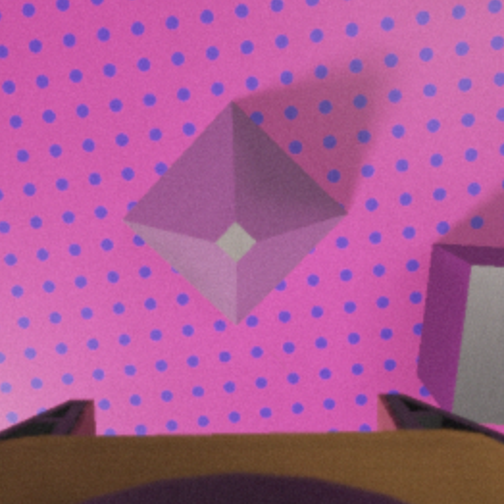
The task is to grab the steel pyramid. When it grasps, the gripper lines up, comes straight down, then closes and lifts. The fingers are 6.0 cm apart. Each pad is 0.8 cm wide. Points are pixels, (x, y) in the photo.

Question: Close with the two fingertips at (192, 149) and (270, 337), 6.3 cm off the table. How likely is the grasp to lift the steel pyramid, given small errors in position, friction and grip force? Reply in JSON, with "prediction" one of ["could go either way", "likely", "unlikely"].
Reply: {"prediction": "unlikely"}
